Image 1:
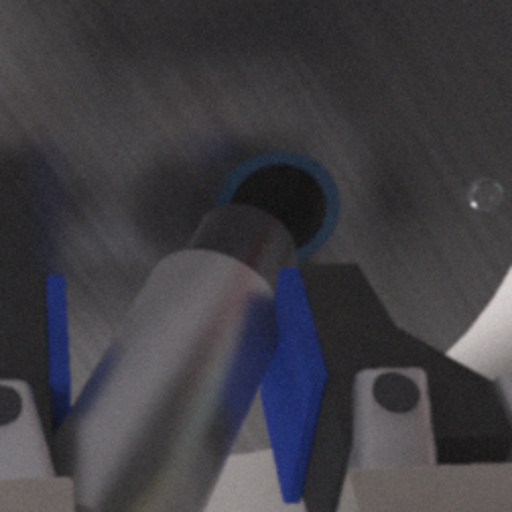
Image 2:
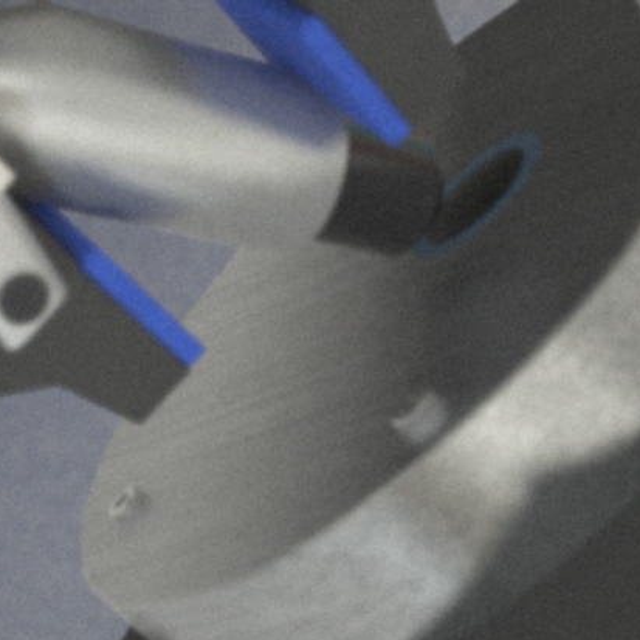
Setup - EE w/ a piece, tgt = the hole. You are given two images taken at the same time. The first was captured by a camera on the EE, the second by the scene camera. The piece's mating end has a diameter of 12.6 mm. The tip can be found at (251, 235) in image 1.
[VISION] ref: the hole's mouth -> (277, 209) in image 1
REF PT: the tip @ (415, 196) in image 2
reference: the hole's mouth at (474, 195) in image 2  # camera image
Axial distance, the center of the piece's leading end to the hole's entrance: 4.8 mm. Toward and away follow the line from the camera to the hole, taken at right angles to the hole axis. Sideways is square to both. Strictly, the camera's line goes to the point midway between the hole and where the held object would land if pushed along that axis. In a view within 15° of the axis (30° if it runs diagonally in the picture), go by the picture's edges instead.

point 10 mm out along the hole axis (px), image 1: (295, 240)
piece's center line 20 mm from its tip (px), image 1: (197, 339)
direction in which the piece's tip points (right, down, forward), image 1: [0.45, -0.52, 0.72]
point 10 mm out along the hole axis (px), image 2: (405, 124)
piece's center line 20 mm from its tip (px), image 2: (240, 153)
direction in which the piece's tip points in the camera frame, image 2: [0.84, 0.13, 0.52]
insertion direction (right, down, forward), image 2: [0.70, 0.64, 0.33]
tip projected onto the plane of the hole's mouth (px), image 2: (449, 230)
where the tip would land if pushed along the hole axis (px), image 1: (244, 221)

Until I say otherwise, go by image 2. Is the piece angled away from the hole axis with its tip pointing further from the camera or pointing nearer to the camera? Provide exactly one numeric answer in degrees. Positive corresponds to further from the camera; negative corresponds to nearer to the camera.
+22

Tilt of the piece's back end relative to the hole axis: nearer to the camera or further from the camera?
nearer

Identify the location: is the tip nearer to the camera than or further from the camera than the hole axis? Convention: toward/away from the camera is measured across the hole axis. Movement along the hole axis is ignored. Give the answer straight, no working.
nearer

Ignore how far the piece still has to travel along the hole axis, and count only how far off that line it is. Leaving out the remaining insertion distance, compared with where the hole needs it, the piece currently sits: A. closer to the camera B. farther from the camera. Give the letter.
A

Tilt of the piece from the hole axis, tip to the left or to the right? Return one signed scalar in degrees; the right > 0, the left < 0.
+25

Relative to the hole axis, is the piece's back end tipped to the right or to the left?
left
